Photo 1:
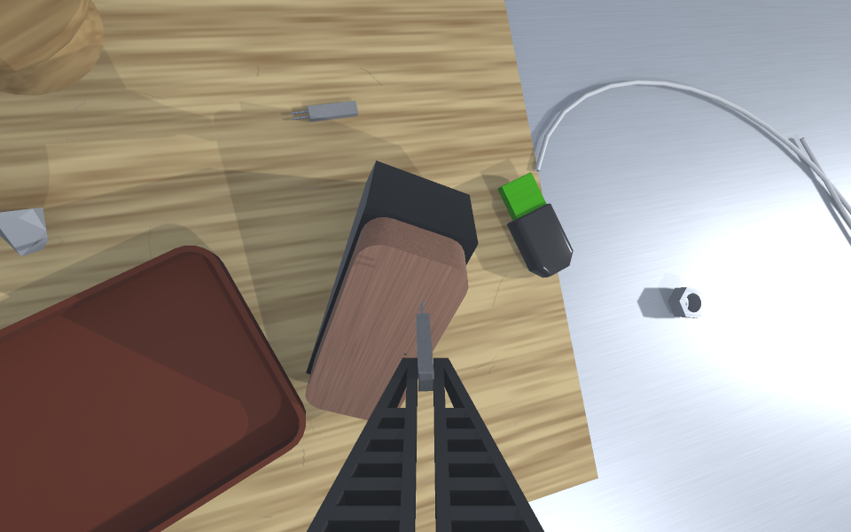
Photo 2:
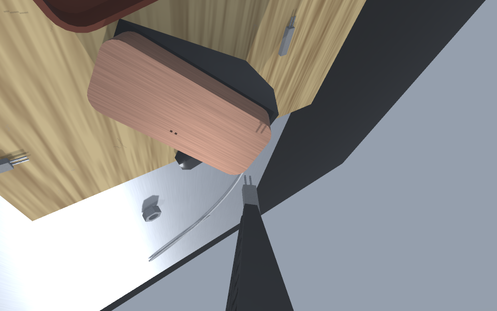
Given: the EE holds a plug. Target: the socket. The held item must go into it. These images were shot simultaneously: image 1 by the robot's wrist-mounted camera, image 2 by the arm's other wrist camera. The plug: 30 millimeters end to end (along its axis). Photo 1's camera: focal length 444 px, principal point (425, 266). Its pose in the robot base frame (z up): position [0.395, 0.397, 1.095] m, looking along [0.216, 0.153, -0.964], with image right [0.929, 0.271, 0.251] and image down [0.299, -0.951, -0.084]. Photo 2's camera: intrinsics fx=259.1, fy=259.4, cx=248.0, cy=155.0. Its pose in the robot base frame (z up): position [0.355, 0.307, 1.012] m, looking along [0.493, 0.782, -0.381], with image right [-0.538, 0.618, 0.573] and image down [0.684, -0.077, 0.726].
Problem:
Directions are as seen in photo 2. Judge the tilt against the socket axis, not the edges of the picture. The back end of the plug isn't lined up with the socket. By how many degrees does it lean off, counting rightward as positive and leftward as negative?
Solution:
+6°
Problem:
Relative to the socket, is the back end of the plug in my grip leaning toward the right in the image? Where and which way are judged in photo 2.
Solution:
Yes
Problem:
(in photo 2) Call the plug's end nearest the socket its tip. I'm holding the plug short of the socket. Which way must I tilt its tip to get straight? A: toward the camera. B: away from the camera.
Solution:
B
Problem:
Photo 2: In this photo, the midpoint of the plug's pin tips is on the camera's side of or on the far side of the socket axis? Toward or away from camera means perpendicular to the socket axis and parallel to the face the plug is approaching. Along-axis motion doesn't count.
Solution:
Far side
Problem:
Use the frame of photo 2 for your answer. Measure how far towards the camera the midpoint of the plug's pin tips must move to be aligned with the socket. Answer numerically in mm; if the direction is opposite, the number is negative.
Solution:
4.5
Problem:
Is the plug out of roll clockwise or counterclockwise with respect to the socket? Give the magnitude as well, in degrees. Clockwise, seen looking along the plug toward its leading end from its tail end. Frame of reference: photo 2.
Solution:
Can't tell exactly from this view: probably between 1 deg clockwise and 34 deg counterclockwise. A closer look or another angle would help.
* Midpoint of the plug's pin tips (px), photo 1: (421, 306)
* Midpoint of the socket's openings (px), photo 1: (403, 356)
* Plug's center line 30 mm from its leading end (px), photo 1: (426, 381)
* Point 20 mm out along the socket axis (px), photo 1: (401, 401)
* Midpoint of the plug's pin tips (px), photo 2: (247, 175)
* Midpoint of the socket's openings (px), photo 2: (173, 132)
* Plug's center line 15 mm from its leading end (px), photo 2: (250, 199)
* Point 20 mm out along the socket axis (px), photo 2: (163, 155)
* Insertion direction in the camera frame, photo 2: [0.00, -0.58, 0.81]
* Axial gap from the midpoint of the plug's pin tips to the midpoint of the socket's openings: 17.2 mm
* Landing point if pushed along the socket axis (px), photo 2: (247, 155)
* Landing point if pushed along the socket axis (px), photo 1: (422, 270)
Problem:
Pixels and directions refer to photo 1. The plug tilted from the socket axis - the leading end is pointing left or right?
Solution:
Left
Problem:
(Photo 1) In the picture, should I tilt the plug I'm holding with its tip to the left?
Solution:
No
